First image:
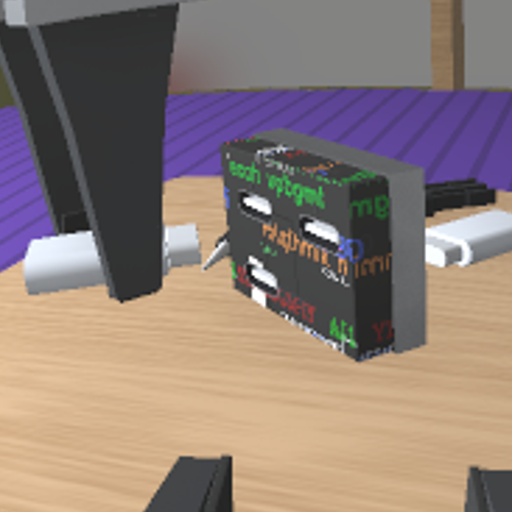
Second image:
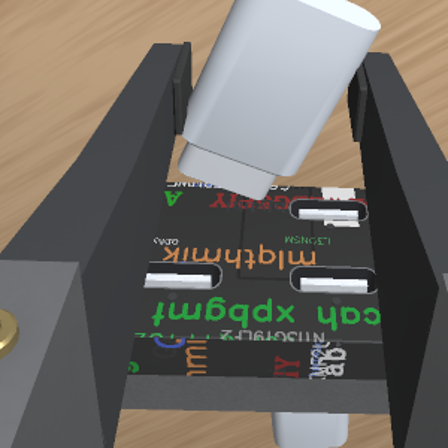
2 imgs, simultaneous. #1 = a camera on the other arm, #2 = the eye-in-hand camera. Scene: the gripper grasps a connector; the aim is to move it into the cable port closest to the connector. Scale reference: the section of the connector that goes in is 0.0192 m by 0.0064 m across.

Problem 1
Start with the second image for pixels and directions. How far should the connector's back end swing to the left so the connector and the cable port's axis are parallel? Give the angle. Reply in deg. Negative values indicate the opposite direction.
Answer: 21.7
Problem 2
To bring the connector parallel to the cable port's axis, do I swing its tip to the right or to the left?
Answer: Right
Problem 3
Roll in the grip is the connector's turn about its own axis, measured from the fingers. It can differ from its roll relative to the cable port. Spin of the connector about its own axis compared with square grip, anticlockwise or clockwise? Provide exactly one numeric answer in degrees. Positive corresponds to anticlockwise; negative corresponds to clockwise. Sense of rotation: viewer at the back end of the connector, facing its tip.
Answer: -0.1
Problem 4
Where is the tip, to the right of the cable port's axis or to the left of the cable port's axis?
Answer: Right
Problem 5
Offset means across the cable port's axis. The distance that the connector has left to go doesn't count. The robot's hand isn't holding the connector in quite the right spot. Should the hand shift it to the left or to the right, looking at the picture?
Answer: It should shift it to the left.
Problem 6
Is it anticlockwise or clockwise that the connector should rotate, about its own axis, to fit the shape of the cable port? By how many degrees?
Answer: 0.0°
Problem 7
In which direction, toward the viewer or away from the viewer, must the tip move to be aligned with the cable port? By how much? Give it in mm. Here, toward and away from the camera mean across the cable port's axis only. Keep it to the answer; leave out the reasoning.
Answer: Away, 3.4 mm
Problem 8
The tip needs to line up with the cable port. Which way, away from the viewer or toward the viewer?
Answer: Away
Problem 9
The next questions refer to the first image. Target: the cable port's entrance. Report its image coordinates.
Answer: [318, 233]
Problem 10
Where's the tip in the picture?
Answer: [198, 243]
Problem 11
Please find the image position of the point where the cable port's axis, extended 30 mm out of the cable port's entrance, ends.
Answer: [217, 259]
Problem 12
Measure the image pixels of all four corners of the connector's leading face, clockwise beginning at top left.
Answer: [195, 221], [199, 242], [202, 266], [198, 243]
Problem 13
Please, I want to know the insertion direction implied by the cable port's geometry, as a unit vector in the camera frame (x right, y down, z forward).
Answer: [0.81, -0.33, 0.48]
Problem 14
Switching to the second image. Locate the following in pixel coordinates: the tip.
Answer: [221, 178]
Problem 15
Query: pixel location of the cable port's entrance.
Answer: [176, 275]
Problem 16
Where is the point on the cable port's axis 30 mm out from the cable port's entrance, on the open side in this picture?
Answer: [172, 170]
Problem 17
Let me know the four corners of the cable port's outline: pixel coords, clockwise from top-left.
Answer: [135, 262], [221, 264], [219, 288], [129, 286]
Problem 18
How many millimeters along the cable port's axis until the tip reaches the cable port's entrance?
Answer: 30.1 mm
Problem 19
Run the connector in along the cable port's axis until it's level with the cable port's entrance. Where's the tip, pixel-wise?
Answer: [221, 283]
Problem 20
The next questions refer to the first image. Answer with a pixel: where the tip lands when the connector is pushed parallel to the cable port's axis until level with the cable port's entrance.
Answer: [298, 218]
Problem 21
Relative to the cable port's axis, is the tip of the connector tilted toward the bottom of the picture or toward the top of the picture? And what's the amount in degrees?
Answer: Down, 7.5°
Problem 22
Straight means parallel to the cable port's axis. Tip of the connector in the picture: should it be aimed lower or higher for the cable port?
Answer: higher
